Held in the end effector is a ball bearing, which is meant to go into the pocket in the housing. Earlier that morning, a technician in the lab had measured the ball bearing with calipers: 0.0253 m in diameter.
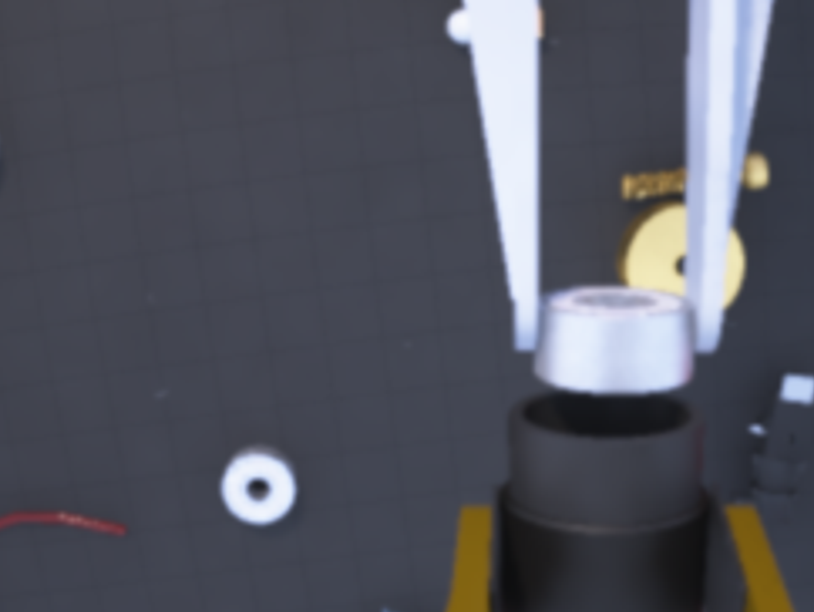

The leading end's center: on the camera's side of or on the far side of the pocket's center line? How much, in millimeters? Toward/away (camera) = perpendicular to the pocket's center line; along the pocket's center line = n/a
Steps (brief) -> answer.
Leading end at (613, 371), pocket at (606, 412)
Gap along the axis ≈ 4.5 mm
Pushed straight in, it lands at (612, 397)
Its miss has a component of 15.0 px away from the camera
Scale that way ≈ 1.76 px/mm
Offset = 15.0 / 1.76 = 8.5 mm
So: far side, 8.5 mm
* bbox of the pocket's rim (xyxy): [522, 390, 691, 438]
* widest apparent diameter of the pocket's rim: 169 px
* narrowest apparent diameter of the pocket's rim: 48 px
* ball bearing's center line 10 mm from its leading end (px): (614, 310)
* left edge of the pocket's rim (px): (522, 410)
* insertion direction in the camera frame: [0.00, 0.95, 0.30]
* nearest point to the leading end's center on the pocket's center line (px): (607, 384)
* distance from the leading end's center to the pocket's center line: 8.5 mm
